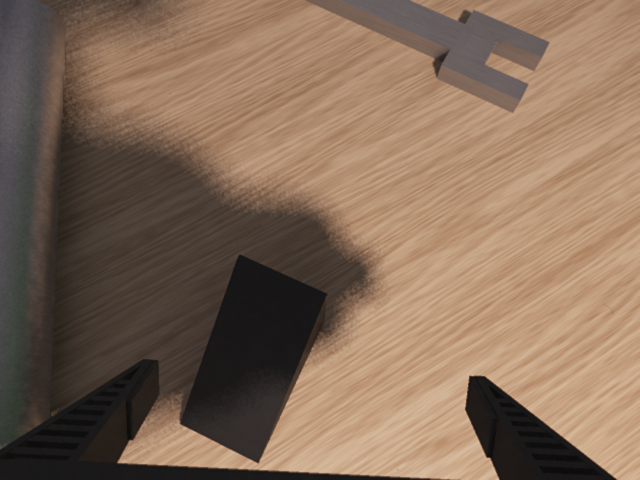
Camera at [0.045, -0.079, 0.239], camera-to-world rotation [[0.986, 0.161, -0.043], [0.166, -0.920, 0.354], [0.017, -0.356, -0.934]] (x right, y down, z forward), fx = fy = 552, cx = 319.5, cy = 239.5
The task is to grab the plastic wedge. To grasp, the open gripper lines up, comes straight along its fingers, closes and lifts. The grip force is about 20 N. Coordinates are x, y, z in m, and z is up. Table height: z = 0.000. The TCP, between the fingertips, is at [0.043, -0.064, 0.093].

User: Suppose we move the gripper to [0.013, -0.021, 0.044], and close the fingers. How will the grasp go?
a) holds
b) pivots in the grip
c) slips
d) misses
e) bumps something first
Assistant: c

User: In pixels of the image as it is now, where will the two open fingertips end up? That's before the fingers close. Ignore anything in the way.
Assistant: [145, 263] and [358, 273]
